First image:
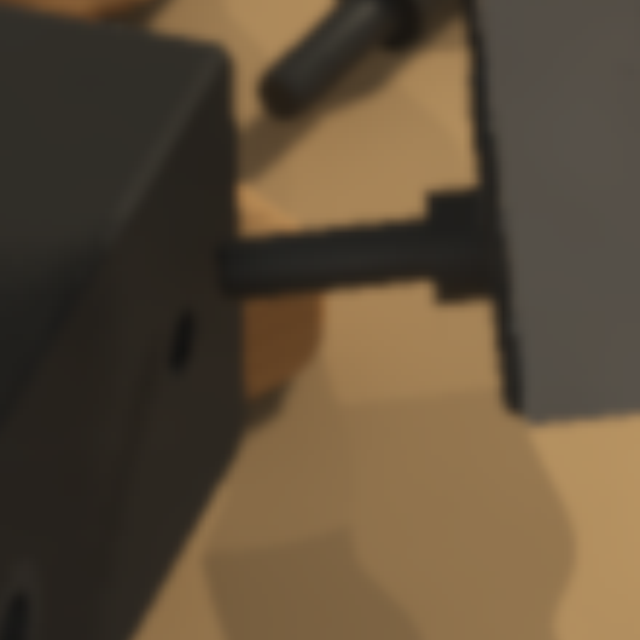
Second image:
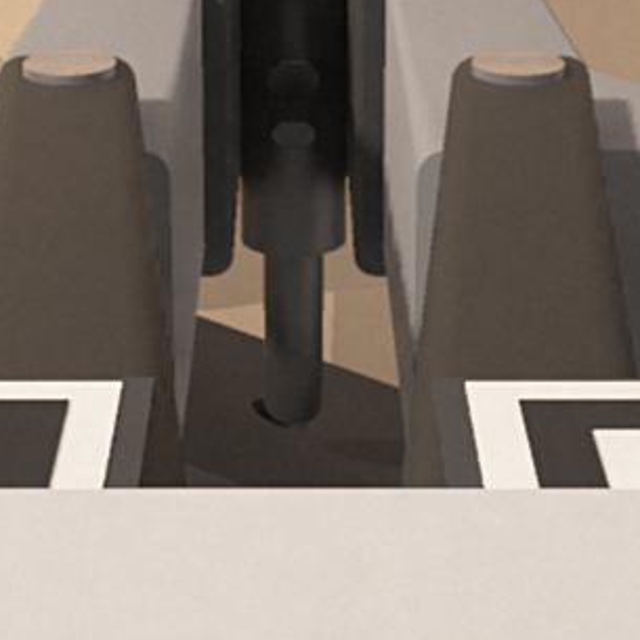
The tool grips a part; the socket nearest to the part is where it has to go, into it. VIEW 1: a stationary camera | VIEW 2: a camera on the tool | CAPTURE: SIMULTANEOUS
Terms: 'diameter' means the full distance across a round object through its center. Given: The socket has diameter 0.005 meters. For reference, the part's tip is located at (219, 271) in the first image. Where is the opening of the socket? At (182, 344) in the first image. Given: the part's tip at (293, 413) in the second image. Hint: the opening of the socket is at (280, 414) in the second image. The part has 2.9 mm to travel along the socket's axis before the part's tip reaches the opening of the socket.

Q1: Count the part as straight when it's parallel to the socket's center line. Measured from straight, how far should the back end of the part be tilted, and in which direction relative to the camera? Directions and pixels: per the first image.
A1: 13°, toward the camera

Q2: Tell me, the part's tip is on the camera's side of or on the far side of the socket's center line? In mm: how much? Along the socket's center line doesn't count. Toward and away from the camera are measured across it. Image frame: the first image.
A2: Camera's side, 4.3 mm

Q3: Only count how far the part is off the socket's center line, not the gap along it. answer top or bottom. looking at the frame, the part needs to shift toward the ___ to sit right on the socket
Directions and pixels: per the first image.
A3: bottom

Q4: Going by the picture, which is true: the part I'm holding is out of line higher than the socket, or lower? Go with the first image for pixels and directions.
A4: higher

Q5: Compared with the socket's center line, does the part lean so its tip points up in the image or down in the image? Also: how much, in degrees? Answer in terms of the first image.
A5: Down, 17°

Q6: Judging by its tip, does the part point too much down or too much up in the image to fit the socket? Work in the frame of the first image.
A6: down

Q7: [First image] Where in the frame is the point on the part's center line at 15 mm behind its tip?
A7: (441, 247)

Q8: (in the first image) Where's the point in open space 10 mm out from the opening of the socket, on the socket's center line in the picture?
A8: (322, 370)

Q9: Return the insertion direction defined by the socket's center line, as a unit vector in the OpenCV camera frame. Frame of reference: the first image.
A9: [-0.95, -0.20, 0.26]

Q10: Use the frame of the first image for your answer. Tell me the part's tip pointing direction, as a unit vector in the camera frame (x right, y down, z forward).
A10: [-0.99, 0.10, 0.06]

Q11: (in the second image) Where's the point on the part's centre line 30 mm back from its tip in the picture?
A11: (293, 33)

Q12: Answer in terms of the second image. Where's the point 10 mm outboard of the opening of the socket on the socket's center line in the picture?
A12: (325, 301)

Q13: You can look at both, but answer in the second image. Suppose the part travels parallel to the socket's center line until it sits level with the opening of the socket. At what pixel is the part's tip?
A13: (280, 446)

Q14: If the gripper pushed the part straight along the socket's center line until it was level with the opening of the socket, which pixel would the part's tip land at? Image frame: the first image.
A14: (178, 263)
